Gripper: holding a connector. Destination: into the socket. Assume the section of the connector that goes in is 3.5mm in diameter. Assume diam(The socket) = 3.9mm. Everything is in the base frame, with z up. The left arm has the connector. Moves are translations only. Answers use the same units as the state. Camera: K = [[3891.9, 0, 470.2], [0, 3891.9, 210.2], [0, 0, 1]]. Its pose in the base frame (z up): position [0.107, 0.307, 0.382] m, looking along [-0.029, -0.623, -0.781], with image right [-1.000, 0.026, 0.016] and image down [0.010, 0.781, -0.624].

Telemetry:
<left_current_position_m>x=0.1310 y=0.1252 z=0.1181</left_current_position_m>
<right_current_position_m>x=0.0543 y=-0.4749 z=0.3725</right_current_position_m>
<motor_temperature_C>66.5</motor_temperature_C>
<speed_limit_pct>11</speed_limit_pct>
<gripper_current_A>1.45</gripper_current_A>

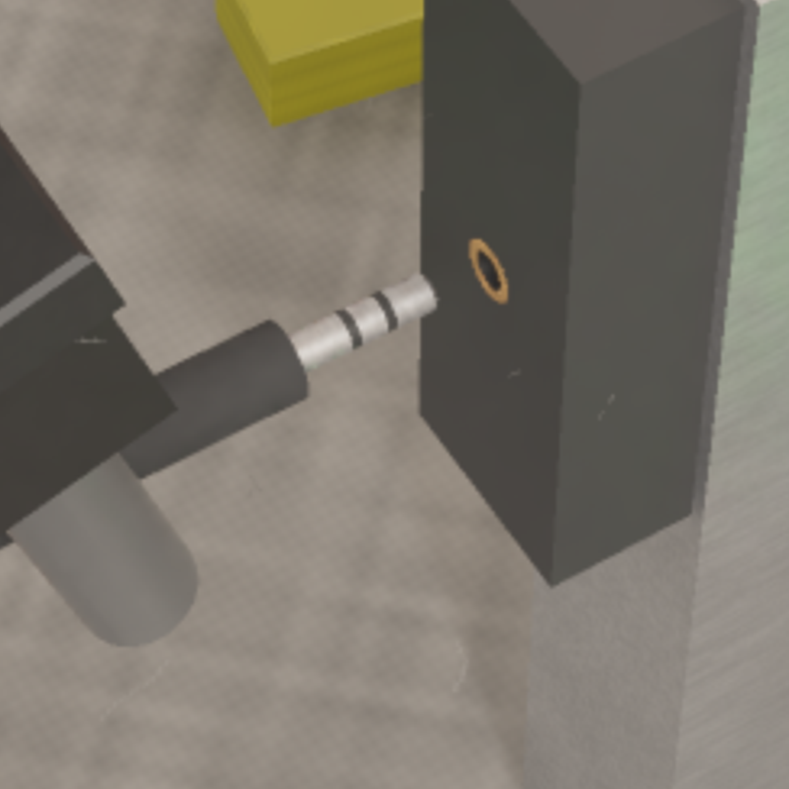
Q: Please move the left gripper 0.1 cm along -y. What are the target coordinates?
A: x=0.1310 y=0.1242 z=0.1181
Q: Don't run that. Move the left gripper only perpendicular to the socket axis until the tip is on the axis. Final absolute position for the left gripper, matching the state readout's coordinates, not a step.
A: x=0.1305 y=0.1261 z=0.1183
